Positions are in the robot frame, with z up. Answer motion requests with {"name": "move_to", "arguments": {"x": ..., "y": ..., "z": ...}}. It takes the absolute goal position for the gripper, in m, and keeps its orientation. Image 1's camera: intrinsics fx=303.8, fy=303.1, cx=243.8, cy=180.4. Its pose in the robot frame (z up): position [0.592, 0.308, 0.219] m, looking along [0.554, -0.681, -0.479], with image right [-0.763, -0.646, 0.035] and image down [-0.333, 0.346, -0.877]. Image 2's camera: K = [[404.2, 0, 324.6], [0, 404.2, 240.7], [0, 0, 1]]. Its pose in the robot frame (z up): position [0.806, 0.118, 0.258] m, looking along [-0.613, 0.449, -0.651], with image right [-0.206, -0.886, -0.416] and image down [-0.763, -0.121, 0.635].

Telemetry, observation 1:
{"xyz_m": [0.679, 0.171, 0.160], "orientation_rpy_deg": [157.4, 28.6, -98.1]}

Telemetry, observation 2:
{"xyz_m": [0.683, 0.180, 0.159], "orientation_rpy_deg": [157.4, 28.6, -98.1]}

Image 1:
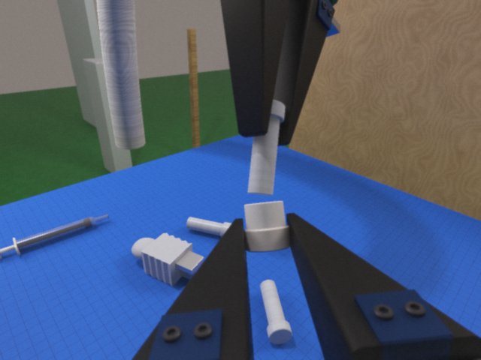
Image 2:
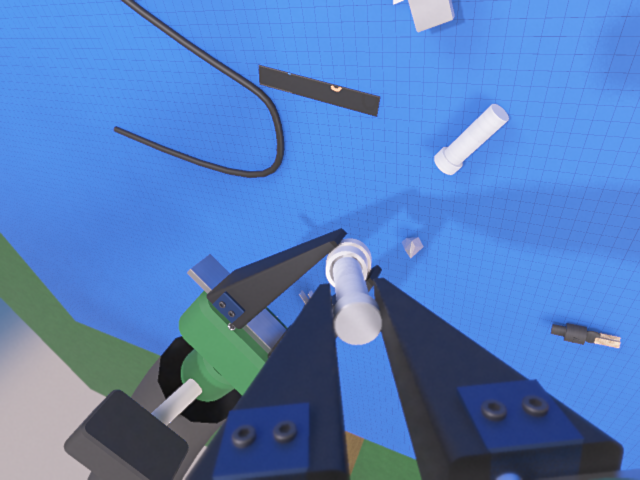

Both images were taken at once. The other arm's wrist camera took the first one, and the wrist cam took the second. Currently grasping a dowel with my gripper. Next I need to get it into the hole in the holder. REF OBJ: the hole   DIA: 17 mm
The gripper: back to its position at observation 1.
{"name": "move_to", "arguments": {"x": 0.679, "y": 0.171, "z": 0.160}}
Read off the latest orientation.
[157.4, 28.6, -98.1]
